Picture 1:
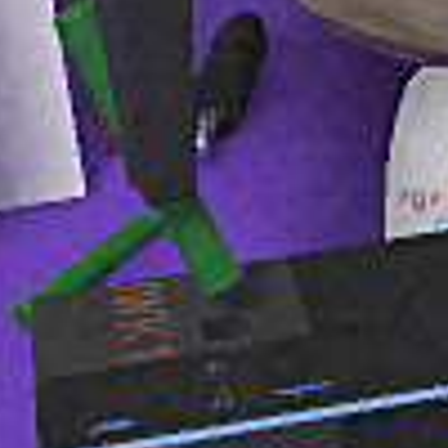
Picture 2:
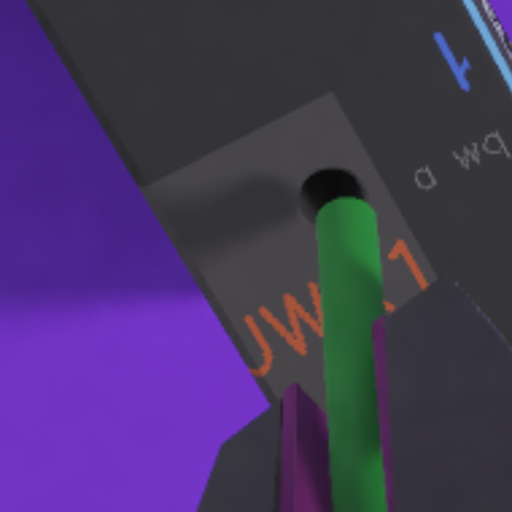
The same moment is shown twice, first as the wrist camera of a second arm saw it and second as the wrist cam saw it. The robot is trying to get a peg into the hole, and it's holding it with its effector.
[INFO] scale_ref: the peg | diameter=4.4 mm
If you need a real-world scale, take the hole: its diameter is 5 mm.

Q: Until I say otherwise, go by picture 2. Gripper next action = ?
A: Tilt the peg's tail end 20° closer to the camera, pivoting on its tip. Shift the peg 1.1 mm left and 0.7 mm farther from the camera. Then guide it straight in.
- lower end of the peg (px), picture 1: (222, 285)
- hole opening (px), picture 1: (225, 325)
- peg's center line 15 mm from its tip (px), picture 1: (149, 149)
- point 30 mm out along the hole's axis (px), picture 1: (186, 33)
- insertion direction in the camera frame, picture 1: [0.07, 0.87, 0.49]
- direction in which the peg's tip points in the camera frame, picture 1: [0.41, 0.83, 0.39]
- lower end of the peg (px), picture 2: (345, 217)
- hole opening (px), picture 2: (331, 200)
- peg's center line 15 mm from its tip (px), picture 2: (357, 371)
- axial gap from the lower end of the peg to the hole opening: 5.1 mm
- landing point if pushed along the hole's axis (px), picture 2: (344, 191)
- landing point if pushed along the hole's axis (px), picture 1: (228, 331)
